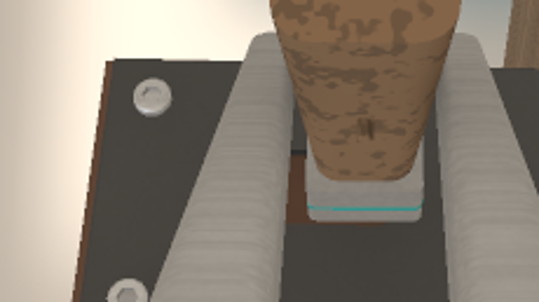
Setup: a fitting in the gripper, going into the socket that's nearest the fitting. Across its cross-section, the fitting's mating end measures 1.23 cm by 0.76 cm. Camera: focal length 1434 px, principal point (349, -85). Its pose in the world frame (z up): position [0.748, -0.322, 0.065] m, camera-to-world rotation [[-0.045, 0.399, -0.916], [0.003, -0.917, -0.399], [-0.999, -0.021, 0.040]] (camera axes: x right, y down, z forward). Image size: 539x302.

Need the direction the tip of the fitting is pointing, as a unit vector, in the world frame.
[-0.54, -0.84, 0.01]
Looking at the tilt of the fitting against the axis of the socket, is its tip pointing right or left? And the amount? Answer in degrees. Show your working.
Tip at (364, 190)
30 mm back along its center line: (365, 63)
If it were straight, that would be at (360, 73)
The difference has a component of 5.6 px right
At about 10.74 px/mm, that's 5.6 / 10.74 = 0.5 mm
Its rear end leans asin(0.5 / 30) = 1° that way, so its tip points left
Answer: 1 deg left
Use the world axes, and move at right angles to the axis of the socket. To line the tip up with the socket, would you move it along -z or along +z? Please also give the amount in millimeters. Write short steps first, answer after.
Move right ≈ -3.7 mm, along [-0.08, 0.06, -0.99]
Move farther from the camera ≈ 2.6 mm, along [-0.82, 0.57, 0.10]
z: -3.7 × -0.99 + 2.6 × 0.1 = 3.9 mm
Answer: 3.9 mm +z
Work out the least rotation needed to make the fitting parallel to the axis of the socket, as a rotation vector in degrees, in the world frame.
[1, 0, -2]
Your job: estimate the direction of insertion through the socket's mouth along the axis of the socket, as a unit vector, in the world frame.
[-0.57, -0.82, 0.00]
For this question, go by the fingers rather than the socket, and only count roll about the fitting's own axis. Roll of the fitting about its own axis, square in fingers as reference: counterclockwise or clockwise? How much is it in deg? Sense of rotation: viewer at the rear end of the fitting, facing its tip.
0 deg
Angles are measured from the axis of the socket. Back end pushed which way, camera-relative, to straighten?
Toward the camera.
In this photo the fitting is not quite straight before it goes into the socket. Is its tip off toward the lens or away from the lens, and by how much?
Toward the lens, 2°
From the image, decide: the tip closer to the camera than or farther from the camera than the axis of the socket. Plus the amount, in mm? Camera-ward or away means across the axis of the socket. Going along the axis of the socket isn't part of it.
2.6 mm closer
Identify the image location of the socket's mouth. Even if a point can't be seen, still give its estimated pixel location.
(331, 187)
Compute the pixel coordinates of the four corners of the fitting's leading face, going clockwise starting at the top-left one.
(312, 159), (417, 160), (418, 221), (310, 220)
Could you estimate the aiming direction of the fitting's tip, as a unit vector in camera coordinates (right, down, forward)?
[0.01, 0.55, 0.83]
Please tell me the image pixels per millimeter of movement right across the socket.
8.7
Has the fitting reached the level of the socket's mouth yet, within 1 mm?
No
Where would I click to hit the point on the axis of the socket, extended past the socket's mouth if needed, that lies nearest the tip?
(329, 170)
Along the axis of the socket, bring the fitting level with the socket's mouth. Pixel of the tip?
(365, 206)
